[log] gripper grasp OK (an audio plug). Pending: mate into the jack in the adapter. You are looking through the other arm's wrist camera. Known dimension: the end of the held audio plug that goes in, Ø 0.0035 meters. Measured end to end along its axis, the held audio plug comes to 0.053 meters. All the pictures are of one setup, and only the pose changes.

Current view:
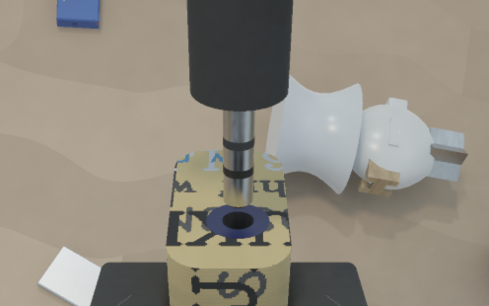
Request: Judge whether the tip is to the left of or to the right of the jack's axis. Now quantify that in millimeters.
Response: 0.0 mm
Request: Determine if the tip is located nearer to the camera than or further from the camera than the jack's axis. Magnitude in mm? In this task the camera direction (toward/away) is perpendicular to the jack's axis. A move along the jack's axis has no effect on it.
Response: 0.0 mm
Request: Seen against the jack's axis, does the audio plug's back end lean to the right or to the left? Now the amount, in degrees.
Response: 0°
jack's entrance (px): [237, 220]
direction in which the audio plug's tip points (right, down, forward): [0.00, 0.77, 0.63]

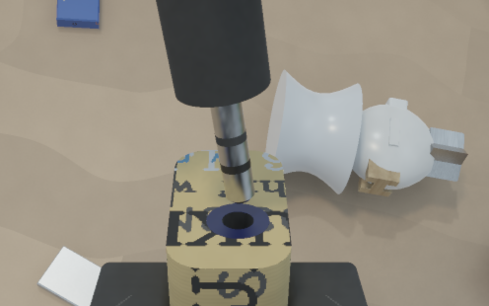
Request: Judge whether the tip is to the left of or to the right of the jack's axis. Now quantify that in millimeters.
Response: right, 0.3 mm
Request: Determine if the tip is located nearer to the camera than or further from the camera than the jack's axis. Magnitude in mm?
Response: further, 1.3 mm
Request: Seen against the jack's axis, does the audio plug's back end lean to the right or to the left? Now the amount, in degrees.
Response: left, 9°
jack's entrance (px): [237, 220]
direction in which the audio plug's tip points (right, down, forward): [0.15, 0.78, 0.61]
